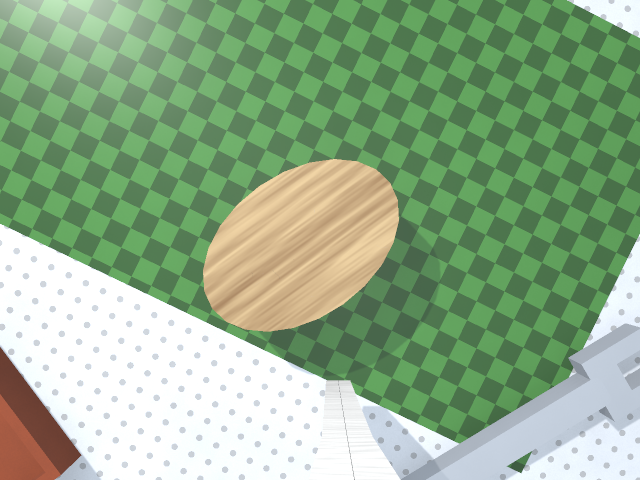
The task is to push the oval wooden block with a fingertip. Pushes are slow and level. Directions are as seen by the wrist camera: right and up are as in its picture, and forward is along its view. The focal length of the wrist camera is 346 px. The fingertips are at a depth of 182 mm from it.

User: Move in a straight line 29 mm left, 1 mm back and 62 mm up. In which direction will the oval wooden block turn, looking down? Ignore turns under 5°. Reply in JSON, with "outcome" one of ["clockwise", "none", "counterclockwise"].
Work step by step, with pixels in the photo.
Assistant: The push goes from [337, 386] to [281, 267].
In the photo, it goes mostly up.
The center of mass is at [302, 244].
The push's line passes left of the center of mass.
Pushing up, left of the center of mass, turns it clockwise.
Answer: {"outcome": "clockwise"}
